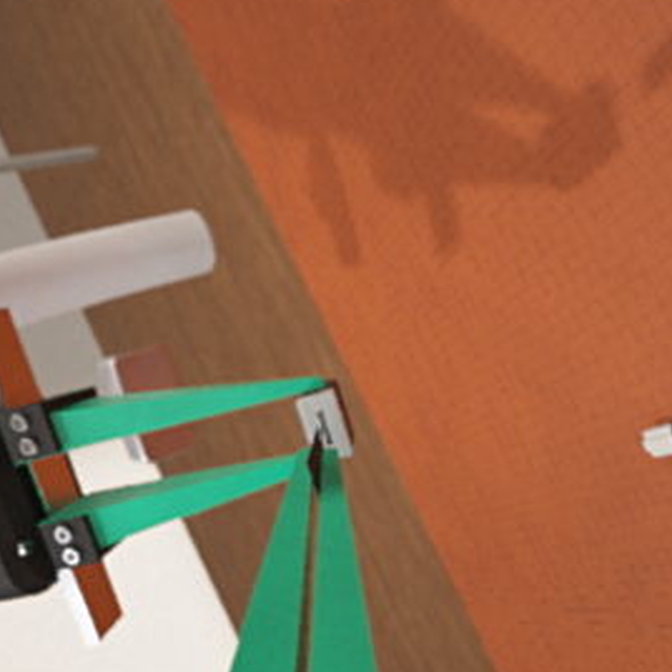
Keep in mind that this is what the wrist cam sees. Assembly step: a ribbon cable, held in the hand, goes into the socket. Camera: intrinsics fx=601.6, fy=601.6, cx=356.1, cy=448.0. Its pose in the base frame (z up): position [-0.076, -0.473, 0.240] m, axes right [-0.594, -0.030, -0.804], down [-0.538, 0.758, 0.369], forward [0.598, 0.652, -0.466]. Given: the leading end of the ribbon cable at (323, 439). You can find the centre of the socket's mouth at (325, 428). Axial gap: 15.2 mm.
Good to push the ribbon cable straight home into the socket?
Yes. It's lined up and straight, so guide it straight in.

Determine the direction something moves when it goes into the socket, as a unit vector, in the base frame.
[0.71, 0.46, -0.53]

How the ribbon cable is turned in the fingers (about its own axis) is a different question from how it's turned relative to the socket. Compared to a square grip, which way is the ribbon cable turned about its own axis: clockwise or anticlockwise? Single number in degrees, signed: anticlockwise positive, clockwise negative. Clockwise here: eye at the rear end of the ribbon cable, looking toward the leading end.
16

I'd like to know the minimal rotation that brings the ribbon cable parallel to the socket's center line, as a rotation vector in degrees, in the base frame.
[0, 0, -1]

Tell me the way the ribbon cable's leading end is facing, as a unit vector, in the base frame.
[0.71, 0.47, -0.53]

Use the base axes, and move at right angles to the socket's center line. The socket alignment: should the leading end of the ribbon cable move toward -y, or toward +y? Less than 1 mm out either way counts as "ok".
ok

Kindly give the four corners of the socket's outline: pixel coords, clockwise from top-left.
(316, 412), (322, 410), (333, 443), (327, 445)

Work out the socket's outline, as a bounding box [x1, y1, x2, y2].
[316, 410, 333, 445]

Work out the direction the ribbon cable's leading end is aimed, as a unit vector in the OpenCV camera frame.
[-0.01, -0.22, 0.97]

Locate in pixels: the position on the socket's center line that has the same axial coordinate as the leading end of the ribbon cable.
(323, 439)

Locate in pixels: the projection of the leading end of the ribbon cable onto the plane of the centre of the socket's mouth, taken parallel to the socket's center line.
(325, 428)

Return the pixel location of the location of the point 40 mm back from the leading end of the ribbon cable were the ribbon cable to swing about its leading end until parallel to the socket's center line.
(315, 480)

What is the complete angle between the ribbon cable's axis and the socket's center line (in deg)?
1 degree
